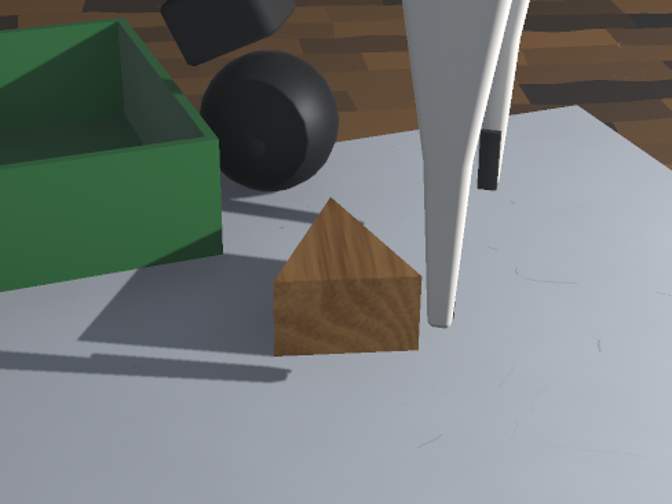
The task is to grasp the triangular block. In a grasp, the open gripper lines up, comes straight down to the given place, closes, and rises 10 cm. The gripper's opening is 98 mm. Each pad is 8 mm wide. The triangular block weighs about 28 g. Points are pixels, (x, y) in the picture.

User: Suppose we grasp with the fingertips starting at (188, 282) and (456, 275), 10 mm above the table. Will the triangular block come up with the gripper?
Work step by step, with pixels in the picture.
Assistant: Way in: clear.
The fingers overlap it by 20 mm from their tips.
Width at the pads: 23 mm
Once gripped, the pads press on it about 20° from head-on.
Weight: about 28 g
Center of mass: (341, 286), 15 mm horizontally from the middle of where it's gripped
The pads can hold that.
Answer: Yes
